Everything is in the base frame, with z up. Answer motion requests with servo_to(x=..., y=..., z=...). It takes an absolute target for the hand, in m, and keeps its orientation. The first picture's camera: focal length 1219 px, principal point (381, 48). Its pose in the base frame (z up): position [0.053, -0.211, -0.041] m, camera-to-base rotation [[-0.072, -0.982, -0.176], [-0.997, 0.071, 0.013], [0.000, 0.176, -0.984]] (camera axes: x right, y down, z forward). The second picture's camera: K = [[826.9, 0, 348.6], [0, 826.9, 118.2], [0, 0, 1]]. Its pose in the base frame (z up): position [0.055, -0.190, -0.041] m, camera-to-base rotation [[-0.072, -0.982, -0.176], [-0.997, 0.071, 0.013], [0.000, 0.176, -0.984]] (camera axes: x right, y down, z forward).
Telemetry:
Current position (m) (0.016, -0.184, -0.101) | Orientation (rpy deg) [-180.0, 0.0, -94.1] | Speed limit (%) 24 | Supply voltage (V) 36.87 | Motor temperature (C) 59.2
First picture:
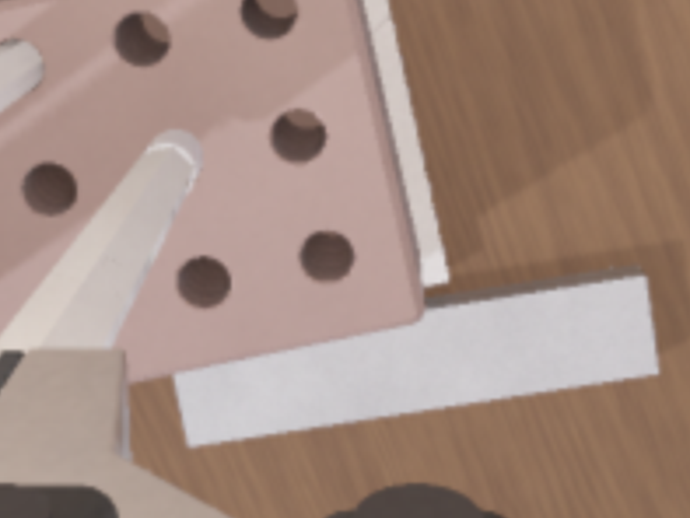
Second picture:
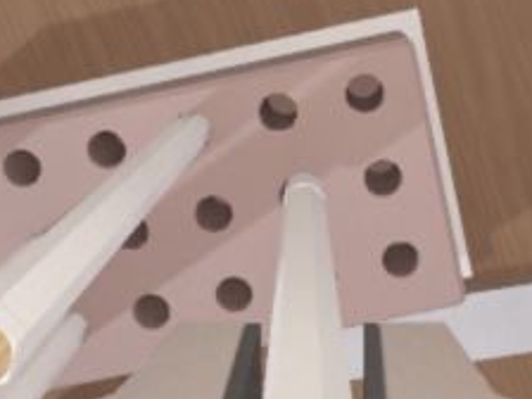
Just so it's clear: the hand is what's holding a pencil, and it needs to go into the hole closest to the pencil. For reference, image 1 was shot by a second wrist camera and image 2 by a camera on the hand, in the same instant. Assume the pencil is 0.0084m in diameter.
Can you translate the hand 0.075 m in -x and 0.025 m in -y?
servo_to(x=-0.059, y=-0.209, z=-0.101)
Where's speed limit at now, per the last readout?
24%
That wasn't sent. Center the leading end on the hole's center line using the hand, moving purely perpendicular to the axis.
servo_to(x=0.013, y=-0.182, z=-0.101)
